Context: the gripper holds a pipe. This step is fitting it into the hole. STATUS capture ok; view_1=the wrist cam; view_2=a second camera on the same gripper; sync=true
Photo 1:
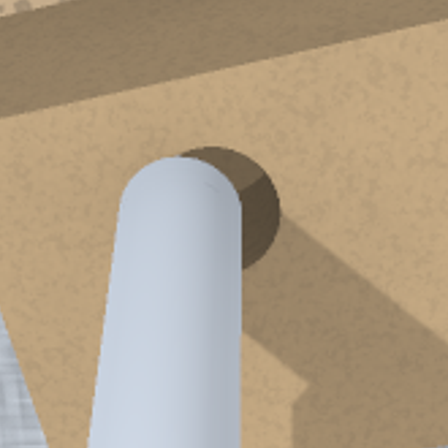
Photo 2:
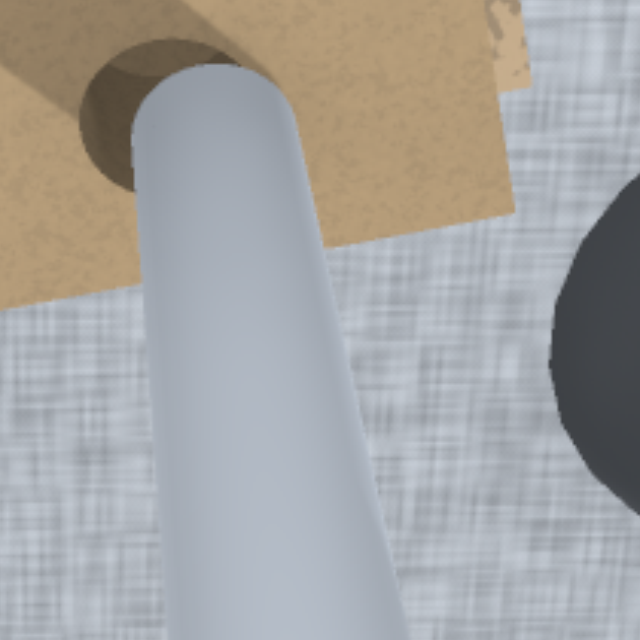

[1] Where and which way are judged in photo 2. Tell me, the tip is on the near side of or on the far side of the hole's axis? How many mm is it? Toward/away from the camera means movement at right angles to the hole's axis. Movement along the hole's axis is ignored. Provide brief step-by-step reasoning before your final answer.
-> Photo 2: tip at (214, 137), hole at (170, 120)
Photo 1: tip at (180, 216), hole at (212, 213)
Let g be the gap along the axis, d the offset away from photo 2's camera, and s the offset to the right in photo 2
s ≈ 3.2 mm
In photo 2 it looks 1.7 mm out along the axis: 0.5 g + 0.87 d - 0.02 s = 1.7
In photo 1 it looks 0.5 mm out along the axis: 0.42 g - 0.89 d + 0.17 s = 0.5
Solving: g = 1.9 mm, d = 0.9 mm
Answer: Far side, 0.9 mm

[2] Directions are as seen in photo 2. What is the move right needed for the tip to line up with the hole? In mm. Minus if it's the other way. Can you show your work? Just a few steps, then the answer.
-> Tip at (214, 137), hole at (170, 120)
Gap along the axis ≈ 1.8 mm
Pushed straight in, it lands at (212, 125)
Its miss has a component of 41.0 px right
Scale that way ≈ 12.78 px/mm
Offset = 41.0 / 12.78 = 3.2 mm
Answer: -3.2
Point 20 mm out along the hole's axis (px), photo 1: (209, 305)
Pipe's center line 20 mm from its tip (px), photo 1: (174, 310)
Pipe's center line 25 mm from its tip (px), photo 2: (242, 329)
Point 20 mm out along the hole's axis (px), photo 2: (186, 264)
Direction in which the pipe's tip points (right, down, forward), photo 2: [-0.03, -0.37, 0.93]
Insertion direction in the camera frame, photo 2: [-0.03, -0.37, 0.93]
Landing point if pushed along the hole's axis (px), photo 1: (181, 209)
